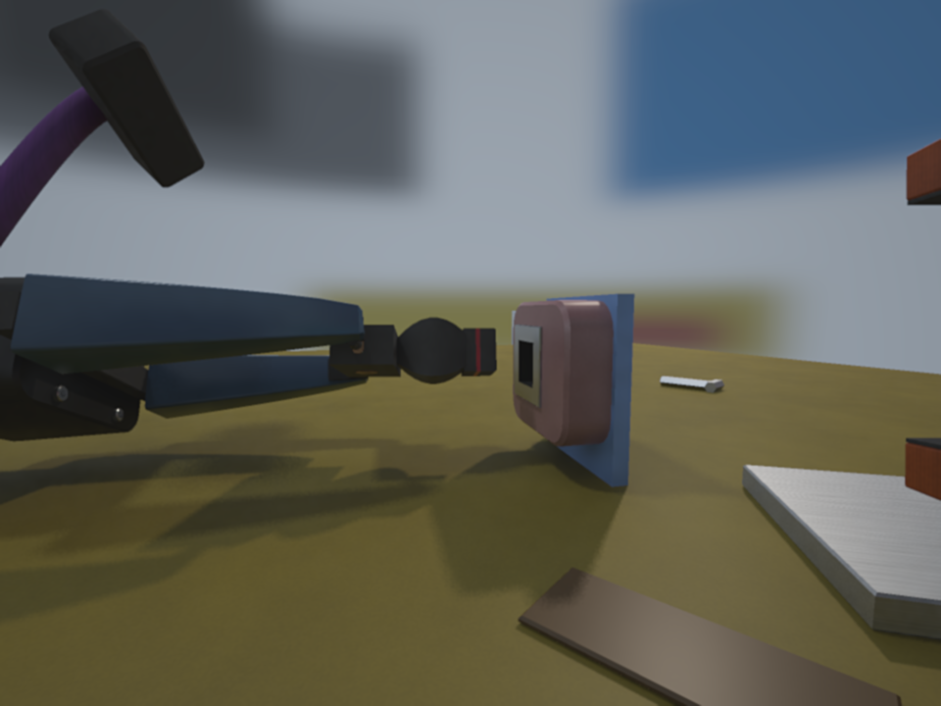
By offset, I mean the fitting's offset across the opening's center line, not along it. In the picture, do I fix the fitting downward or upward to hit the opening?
Fix it downward in the picture.
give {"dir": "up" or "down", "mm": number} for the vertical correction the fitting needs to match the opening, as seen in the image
{"dir": "down", "mm": 4.6}
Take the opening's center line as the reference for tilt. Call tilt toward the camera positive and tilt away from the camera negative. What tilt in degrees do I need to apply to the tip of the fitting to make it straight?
-7.4°
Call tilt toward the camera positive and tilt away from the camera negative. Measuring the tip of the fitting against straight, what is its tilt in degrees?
+7.4°
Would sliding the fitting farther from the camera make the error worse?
Yes
